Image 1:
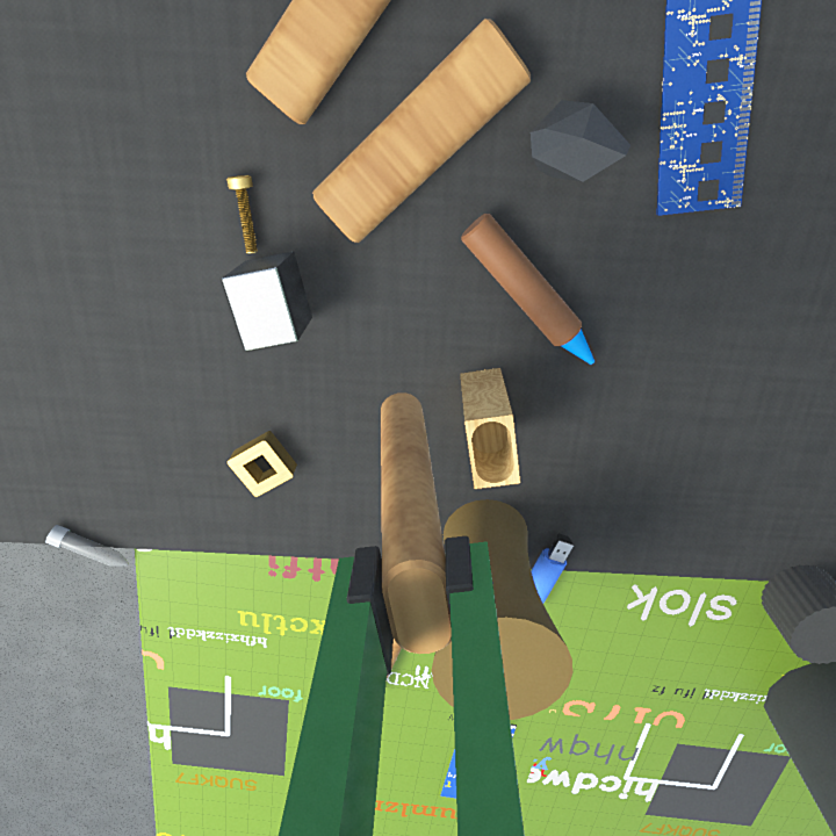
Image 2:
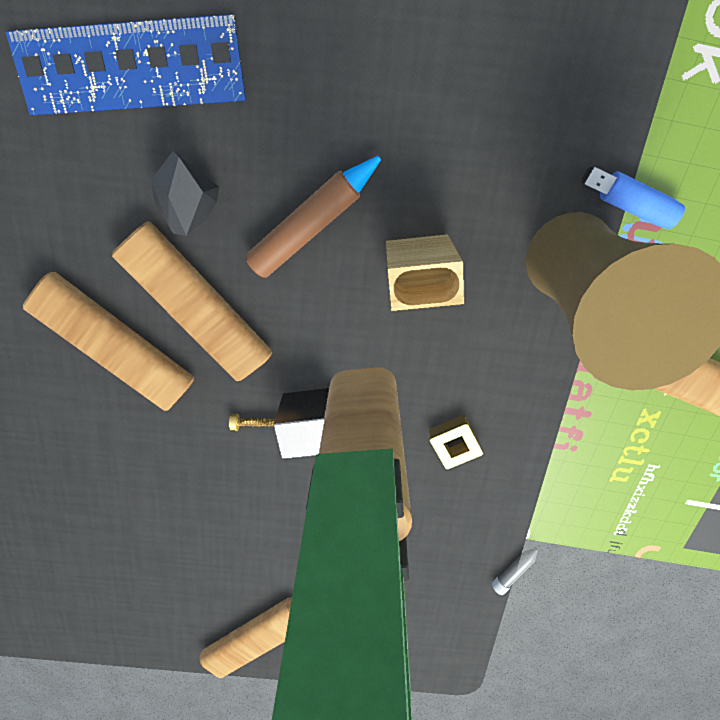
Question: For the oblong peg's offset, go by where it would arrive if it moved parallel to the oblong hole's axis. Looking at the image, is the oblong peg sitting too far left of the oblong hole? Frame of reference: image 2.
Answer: Yes

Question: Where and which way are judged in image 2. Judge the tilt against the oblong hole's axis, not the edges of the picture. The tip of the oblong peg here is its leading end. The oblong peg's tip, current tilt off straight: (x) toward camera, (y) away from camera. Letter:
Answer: y

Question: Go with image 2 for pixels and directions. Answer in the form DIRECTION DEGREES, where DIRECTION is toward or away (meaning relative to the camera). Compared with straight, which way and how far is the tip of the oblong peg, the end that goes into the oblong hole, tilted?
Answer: away 5

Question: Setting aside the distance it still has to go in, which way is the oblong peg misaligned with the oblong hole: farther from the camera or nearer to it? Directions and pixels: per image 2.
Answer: Farther

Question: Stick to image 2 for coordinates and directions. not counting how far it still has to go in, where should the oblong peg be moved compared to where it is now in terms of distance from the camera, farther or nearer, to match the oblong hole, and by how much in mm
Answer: nearer, 29.4 mm
